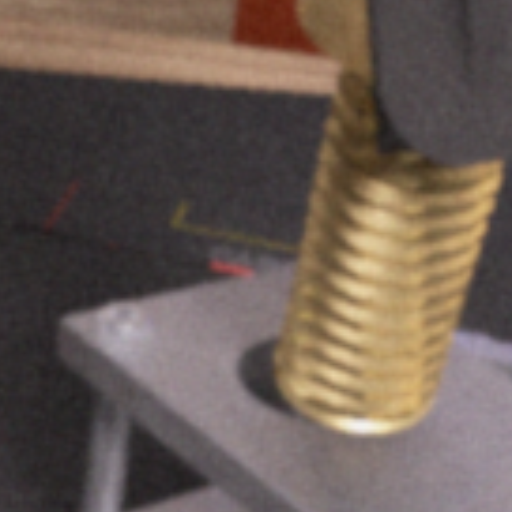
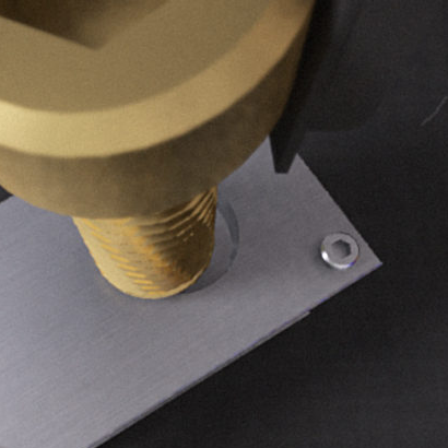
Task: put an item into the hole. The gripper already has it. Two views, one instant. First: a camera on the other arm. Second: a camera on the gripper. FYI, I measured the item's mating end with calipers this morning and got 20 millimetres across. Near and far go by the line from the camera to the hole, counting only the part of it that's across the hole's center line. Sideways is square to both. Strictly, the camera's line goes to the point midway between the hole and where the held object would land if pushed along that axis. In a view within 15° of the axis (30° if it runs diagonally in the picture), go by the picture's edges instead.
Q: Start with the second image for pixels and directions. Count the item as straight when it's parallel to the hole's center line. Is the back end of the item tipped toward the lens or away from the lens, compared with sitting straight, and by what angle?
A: Toward the lens, 4°
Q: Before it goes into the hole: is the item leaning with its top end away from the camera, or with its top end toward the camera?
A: toward
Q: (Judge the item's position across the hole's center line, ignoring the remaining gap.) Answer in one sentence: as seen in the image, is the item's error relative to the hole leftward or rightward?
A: Its error is leftward.
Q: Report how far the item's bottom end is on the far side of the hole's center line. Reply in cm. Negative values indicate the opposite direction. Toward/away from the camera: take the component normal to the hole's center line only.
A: -0.4
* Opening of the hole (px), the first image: (324, 379)
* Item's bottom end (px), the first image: (354, 382)
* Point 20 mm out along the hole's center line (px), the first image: (351, 231)
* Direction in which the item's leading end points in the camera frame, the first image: [-0.18, 0.79, 0.58]
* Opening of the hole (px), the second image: (175, 232)
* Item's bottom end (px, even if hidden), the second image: (152, 243)
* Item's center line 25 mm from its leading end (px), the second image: (139, 174)
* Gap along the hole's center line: 0.2 cm
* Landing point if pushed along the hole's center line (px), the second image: (151, 247)
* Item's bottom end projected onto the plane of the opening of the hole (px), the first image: (351, 397)
